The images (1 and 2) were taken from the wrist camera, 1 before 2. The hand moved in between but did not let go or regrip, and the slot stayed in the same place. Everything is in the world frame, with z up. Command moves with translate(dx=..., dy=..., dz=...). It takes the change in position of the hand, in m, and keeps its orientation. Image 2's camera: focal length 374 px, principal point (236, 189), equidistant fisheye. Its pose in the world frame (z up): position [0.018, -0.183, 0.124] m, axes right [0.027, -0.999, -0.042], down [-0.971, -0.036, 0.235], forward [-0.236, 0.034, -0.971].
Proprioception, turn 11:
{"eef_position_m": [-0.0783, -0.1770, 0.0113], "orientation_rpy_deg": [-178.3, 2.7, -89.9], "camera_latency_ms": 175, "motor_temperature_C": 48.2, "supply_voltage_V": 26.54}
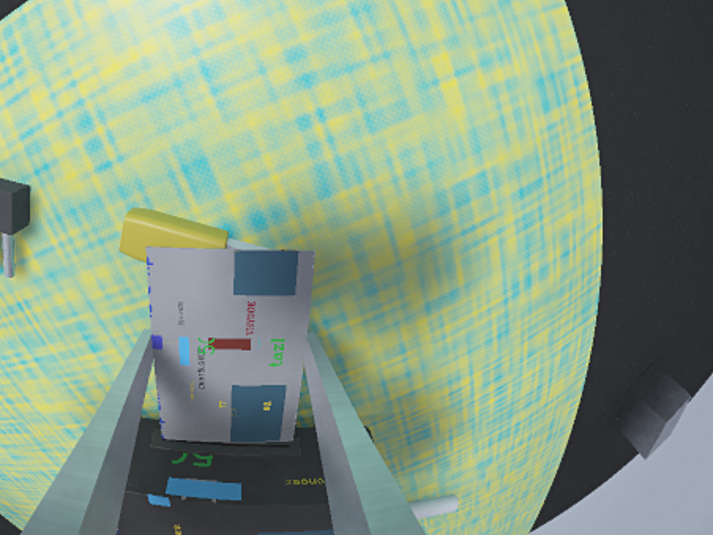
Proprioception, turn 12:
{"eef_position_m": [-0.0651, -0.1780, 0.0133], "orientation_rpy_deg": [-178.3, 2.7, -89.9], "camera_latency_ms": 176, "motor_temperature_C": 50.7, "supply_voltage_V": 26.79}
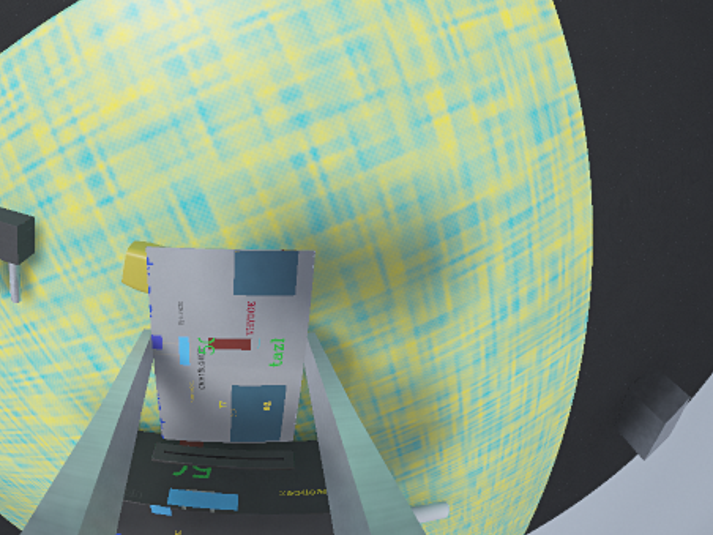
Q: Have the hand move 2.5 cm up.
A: translate(dx=0.0000, dy=0.0000, dz=0.0250)
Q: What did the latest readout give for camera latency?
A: 176 ms
